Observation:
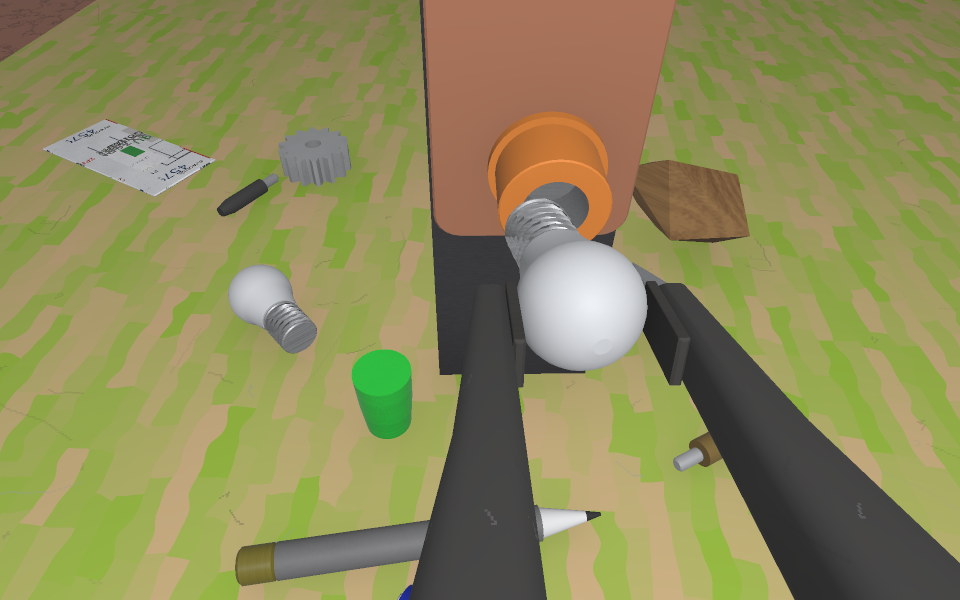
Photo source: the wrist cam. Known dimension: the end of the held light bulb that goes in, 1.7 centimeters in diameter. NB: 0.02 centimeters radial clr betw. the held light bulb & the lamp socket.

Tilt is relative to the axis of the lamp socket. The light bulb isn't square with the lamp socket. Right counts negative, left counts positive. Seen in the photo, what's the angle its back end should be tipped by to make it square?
11.4°
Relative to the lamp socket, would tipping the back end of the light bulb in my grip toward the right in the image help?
No
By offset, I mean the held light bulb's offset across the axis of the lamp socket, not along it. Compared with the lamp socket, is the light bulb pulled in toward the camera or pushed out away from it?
Pushed out
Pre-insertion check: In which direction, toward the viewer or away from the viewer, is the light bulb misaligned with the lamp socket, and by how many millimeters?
Away from the viewer, 1.1 mm
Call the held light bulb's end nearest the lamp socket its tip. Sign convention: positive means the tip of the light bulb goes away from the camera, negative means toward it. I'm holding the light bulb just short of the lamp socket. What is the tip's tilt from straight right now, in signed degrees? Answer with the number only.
5.8
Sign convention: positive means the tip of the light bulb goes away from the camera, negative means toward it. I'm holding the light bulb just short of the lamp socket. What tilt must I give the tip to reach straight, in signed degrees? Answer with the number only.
-5.8
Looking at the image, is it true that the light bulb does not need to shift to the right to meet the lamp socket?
No
